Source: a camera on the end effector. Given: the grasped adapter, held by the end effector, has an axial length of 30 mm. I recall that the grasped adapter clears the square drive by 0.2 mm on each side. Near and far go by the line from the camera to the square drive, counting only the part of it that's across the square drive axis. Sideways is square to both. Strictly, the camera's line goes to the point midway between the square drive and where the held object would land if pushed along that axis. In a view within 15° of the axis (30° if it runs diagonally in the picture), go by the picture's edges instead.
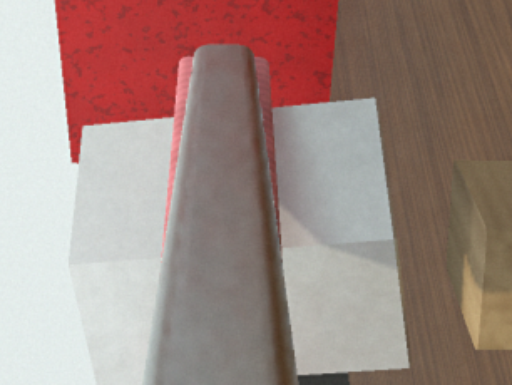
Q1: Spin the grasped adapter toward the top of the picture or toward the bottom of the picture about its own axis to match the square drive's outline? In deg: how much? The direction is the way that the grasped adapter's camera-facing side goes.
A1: up, 33.8°
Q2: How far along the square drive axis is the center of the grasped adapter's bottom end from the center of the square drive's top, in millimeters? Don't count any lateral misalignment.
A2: 5.5 mm
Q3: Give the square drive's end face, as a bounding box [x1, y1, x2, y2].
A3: [445, 156, 487, 354]
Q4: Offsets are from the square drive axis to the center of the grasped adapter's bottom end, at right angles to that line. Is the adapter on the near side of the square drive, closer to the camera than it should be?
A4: No
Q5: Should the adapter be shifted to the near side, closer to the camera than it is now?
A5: Yes
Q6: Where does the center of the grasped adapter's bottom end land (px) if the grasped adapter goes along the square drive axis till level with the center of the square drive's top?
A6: [446, 219]
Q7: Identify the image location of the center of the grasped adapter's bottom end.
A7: [392, 219]
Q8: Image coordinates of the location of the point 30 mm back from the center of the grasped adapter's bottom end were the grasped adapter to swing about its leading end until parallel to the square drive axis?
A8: [104, 216]
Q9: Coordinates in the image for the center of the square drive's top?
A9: [464, 250]
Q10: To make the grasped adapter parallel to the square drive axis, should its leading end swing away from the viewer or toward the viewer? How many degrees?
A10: away, 9.1°
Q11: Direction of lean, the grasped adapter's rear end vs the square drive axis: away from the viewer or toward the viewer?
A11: away
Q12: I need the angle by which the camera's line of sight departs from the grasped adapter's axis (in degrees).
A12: 89.4°
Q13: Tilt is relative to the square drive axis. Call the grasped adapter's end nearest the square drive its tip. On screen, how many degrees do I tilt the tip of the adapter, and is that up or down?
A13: 4.9°, down
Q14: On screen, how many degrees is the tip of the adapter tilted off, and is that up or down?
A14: 4.9°, up
